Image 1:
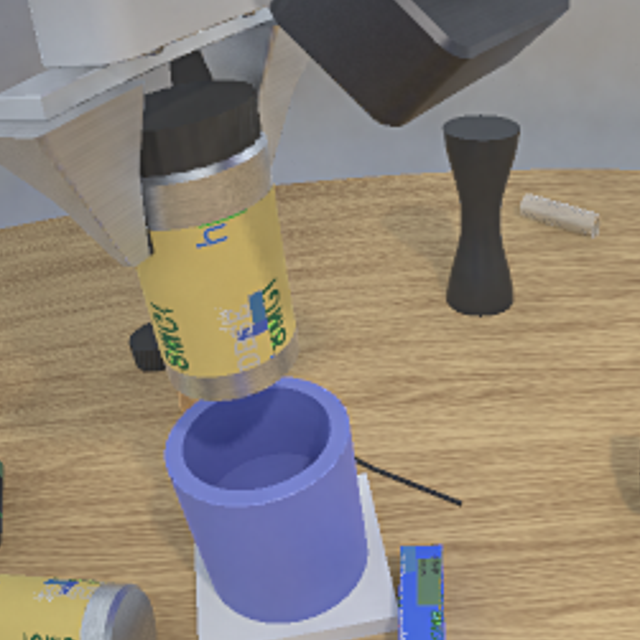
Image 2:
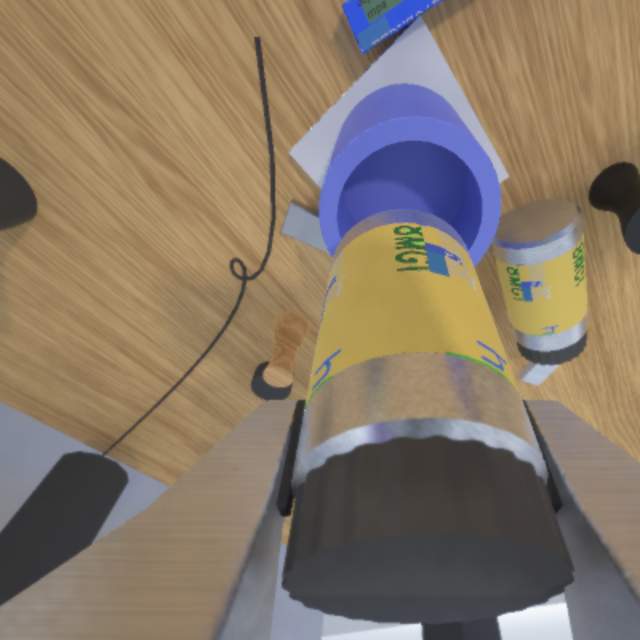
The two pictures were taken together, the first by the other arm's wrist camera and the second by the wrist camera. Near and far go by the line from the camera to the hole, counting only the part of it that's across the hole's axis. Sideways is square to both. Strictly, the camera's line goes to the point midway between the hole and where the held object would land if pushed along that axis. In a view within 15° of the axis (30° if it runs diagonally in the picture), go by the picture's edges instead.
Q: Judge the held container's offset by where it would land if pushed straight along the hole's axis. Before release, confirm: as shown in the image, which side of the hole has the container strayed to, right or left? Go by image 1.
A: Left

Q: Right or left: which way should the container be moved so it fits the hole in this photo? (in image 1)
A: right

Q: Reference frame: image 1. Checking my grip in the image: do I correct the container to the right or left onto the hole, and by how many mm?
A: Right, 1.1 mm

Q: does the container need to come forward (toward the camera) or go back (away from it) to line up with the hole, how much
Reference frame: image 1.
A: forward, 6.8 mm

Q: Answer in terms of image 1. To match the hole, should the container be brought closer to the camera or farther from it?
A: Closer
